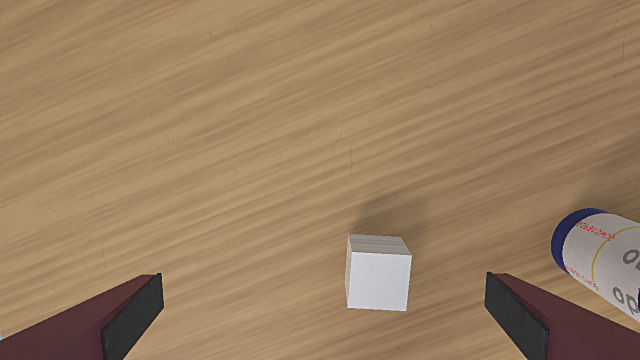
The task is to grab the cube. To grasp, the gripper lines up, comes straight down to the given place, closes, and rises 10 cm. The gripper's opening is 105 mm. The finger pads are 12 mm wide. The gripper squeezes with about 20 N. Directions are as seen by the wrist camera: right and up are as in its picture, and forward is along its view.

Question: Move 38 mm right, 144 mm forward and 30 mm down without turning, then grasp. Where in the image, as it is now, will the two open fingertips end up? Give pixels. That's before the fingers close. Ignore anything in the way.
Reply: [299, 277] and [454, 276]

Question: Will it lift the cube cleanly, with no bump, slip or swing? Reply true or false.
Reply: true
